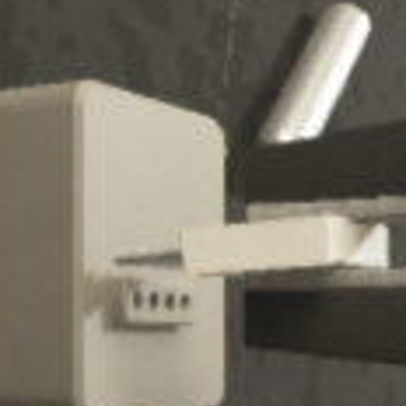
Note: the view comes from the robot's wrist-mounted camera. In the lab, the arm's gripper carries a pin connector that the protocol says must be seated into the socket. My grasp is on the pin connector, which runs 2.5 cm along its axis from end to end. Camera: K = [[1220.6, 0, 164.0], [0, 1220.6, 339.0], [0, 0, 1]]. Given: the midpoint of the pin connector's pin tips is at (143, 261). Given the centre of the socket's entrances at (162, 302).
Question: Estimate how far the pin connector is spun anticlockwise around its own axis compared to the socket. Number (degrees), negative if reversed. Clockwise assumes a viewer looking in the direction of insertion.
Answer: 1
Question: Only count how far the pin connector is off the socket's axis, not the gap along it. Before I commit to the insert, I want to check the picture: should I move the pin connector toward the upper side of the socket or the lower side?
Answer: Move it toward the lower side in the picture.
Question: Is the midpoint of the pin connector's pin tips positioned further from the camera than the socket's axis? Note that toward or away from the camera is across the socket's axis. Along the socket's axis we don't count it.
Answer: no
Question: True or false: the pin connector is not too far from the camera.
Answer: True
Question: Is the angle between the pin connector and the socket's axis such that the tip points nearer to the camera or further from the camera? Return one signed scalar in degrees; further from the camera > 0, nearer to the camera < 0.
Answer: 0
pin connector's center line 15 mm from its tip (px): (268, 251)
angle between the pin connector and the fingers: 3°
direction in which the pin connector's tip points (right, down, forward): [-0.86, 0.04, 0.51]
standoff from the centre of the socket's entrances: 1 mm
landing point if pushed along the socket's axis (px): (134, 261)
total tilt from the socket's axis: 2°
